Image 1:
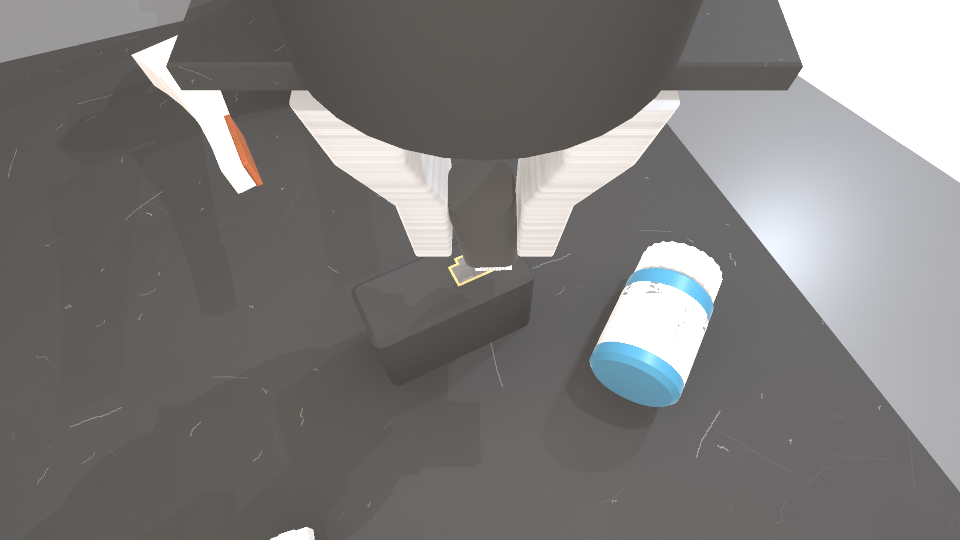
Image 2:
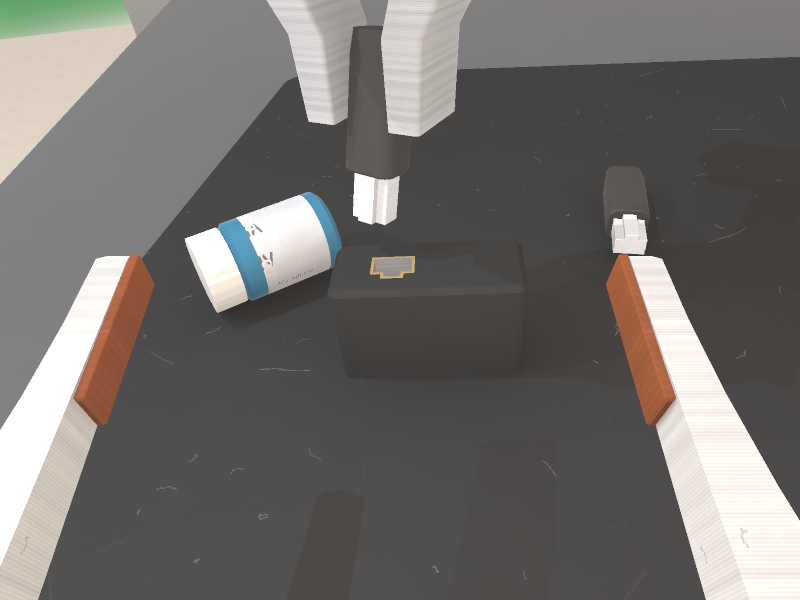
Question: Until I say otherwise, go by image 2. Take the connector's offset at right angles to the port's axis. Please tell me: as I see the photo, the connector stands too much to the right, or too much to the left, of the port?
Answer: Too much to the left

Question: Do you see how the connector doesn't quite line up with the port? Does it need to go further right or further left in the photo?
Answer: It needs to go further right.

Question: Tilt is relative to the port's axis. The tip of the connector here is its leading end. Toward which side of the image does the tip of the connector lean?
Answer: Left

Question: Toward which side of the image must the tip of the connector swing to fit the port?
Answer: Right

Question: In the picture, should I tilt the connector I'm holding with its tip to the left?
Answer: No

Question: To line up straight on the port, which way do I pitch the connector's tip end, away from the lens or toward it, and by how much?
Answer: Away from the lens, 9°

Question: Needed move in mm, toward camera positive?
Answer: 8.5 mm

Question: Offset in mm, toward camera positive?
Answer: -8.5 mm

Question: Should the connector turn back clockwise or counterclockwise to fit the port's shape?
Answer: counterclockwise

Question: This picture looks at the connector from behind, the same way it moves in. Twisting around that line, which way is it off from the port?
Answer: Clockwise.

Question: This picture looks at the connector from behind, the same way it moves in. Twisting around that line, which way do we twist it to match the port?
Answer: Counterclockwise.
